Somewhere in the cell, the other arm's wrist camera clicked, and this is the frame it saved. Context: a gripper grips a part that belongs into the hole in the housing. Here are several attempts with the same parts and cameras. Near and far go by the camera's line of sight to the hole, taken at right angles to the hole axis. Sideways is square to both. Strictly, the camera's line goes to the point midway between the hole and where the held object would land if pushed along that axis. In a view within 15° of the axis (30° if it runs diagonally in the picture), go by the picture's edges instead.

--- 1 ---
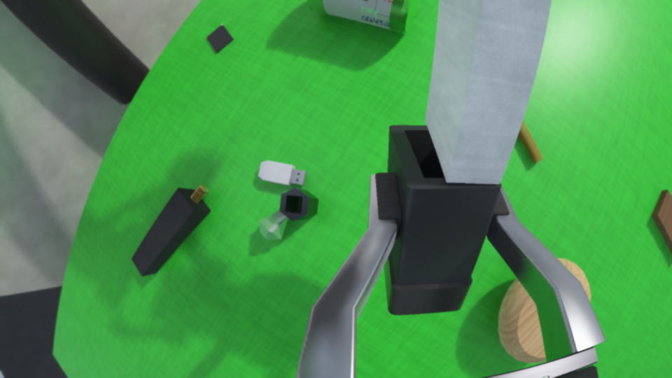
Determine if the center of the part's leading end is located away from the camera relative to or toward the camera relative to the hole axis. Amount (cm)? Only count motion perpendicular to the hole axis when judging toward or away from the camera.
Toward, 0.4 cm
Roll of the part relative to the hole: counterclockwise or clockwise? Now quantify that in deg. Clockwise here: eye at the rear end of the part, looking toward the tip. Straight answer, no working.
Clockwise, 2°
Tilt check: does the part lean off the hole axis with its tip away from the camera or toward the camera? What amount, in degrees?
Away, 7°
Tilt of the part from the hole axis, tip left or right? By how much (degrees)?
Left, 4°
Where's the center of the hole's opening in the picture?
[438, 150]
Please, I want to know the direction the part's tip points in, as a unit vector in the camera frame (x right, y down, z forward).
[0.02, 0.75, 0.66]

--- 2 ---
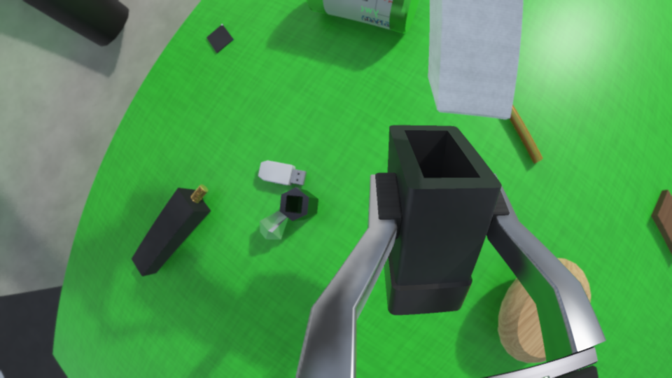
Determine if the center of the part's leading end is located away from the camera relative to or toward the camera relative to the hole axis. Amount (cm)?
Toward, 1.5 cm
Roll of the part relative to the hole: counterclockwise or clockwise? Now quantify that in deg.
Clockwise, 11°
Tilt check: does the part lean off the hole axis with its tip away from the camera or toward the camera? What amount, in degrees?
0°
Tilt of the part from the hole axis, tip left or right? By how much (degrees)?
0°
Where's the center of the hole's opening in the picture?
[438, 150]
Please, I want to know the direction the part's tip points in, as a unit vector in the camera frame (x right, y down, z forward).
[0.05, 0.83, 0.55]

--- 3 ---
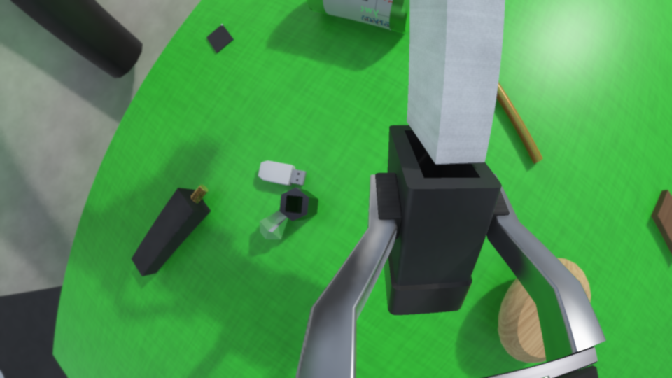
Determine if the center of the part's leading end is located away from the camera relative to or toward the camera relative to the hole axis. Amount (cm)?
Away, 0.5 cm
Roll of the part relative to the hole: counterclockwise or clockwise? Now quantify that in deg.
Counterclockwise, 4°
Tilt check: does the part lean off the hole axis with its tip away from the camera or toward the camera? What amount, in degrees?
0°
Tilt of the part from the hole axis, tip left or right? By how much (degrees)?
0°
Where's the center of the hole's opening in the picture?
[438, 150]
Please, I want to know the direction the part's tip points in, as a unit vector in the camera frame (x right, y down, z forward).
[0.05, 0.83, 0.55]

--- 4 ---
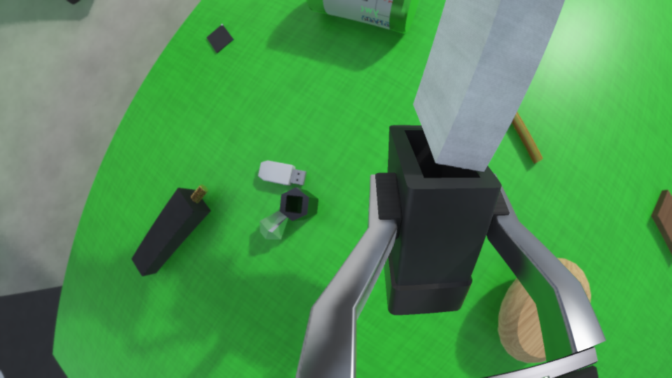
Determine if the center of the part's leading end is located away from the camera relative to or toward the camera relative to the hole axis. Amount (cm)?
Away, 0.1 cm
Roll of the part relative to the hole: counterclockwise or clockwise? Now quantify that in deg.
Counterclockwise, 2°
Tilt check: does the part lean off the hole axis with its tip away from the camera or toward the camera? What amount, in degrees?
Away, 6°
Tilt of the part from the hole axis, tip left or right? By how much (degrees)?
Left, 15°
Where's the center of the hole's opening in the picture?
[438, 150]
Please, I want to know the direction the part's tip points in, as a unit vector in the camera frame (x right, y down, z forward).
[-0.16, 0.71, 0.69]
